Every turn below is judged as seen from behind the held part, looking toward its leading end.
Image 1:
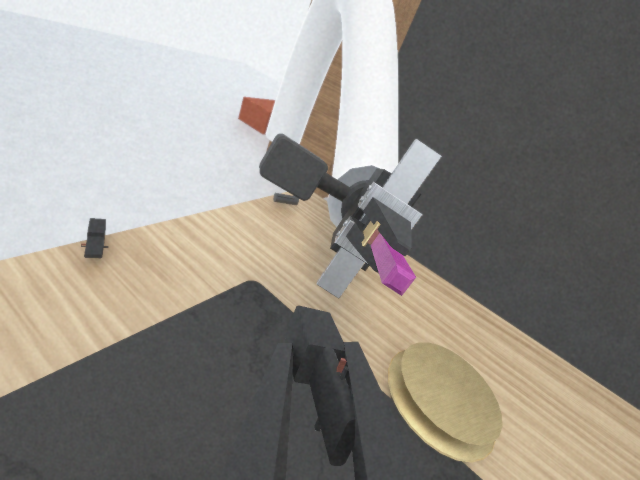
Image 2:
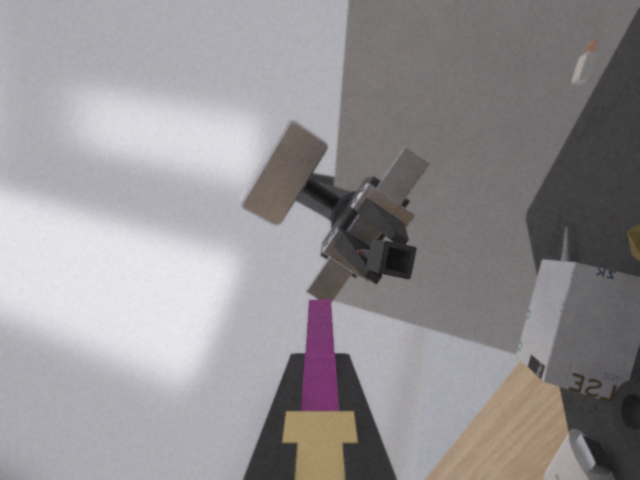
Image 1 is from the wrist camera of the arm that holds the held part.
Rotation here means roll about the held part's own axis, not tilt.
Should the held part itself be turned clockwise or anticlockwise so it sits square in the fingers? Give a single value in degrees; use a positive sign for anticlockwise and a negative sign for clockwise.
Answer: 21.5

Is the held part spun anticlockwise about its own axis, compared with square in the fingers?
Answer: No
